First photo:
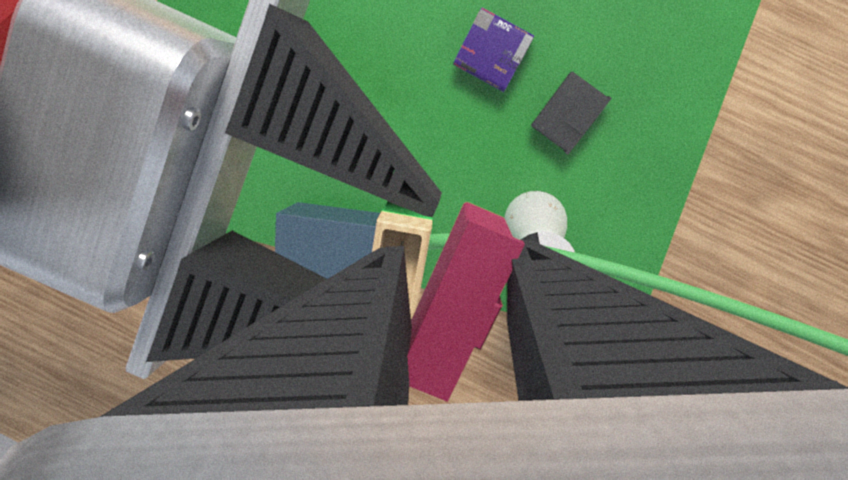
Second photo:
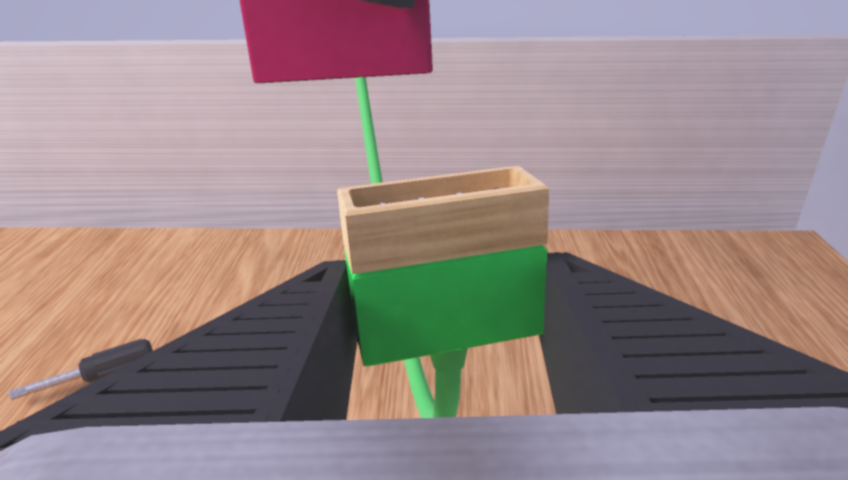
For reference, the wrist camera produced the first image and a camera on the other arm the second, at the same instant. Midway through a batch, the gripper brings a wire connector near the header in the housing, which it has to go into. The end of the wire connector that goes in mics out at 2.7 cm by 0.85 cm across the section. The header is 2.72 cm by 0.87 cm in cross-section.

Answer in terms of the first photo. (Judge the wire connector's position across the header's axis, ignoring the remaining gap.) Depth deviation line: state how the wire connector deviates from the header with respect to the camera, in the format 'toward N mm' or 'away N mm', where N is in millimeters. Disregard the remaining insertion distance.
toward 11 mm
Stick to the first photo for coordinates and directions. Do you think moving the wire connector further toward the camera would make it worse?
Yes
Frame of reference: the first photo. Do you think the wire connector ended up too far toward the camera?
Yes
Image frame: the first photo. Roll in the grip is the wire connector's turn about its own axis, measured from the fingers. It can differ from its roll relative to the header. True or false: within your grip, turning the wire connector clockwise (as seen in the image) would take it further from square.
True
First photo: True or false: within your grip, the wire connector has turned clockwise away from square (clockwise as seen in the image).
True
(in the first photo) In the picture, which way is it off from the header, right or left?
right
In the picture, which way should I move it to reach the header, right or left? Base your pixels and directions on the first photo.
left
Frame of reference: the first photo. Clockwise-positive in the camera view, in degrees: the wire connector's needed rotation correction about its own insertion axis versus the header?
-13°
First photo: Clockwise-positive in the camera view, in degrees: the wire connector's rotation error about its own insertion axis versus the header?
13°
